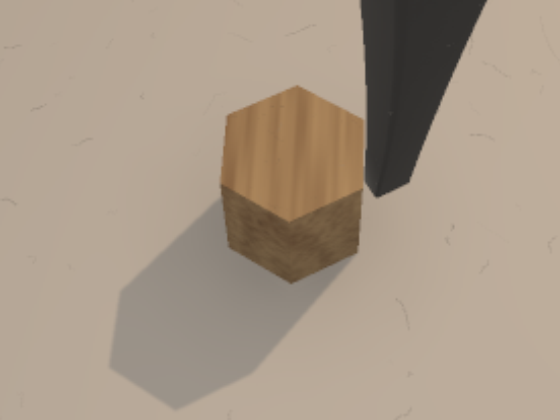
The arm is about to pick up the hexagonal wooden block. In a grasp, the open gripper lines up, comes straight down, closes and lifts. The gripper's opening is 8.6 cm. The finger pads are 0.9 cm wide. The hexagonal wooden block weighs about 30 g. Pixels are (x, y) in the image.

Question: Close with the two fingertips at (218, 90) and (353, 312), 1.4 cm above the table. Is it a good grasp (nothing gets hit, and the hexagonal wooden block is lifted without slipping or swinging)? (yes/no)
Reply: yes
